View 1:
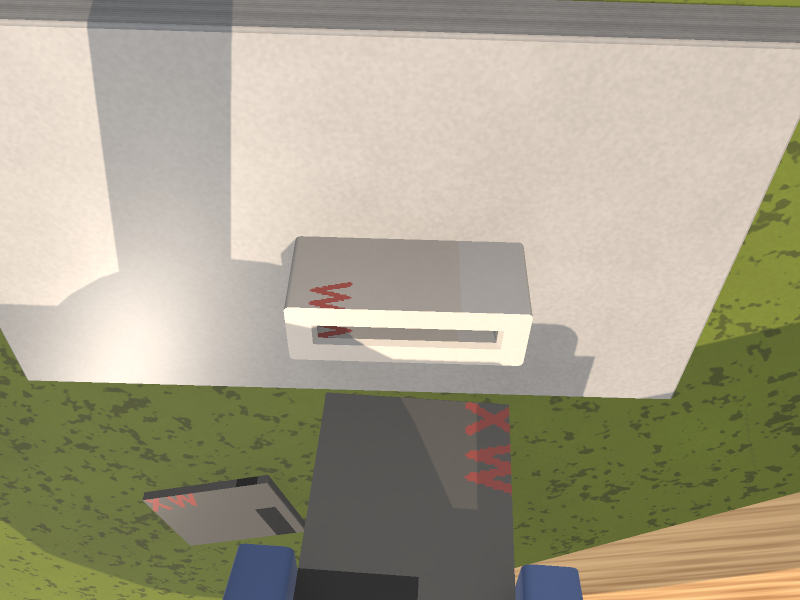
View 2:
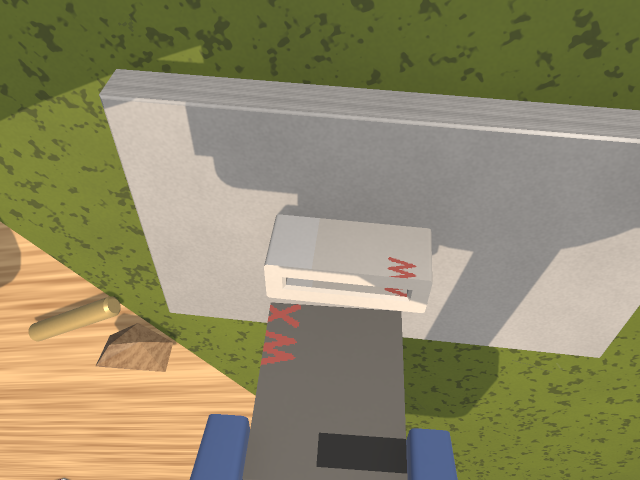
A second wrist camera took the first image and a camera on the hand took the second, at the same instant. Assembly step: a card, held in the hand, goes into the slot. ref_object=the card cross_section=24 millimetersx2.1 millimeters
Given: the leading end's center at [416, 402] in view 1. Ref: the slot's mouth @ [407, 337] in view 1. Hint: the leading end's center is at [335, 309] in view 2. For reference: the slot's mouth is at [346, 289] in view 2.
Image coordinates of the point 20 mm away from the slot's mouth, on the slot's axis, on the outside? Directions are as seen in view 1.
[404, 466]
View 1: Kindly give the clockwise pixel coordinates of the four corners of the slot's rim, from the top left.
[316, 328], [498, 334], [496, 346], [317, 341]
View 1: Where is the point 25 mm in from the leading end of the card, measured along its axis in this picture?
[405, 587]
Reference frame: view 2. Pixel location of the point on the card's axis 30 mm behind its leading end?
[325, 474]
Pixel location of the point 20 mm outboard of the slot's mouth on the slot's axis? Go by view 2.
[336, 380]
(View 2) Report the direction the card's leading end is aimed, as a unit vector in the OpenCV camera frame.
[0.07, -0.73, 0.68]
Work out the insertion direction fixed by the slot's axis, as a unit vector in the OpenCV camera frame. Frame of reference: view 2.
[0.11, -0.74, 0.67]
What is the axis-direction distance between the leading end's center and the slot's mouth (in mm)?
8 mm
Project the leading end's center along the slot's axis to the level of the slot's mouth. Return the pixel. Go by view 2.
[339, 276]
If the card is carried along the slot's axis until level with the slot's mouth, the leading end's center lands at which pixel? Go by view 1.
[417, 356]
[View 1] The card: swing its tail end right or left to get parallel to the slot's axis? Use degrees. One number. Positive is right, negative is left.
+3
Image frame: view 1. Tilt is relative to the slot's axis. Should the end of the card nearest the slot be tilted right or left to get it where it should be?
left
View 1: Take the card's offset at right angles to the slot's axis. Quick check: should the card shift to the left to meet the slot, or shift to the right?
It should shift to the left.
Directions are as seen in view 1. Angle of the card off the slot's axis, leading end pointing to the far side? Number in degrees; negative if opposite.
-1
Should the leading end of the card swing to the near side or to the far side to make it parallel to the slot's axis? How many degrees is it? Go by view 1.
Far side, 1°
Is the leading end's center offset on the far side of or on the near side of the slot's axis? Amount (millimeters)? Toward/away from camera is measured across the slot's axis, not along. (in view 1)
Far side, 4 mm
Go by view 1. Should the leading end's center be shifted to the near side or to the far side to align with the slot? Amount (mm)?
Near side, 4 mm
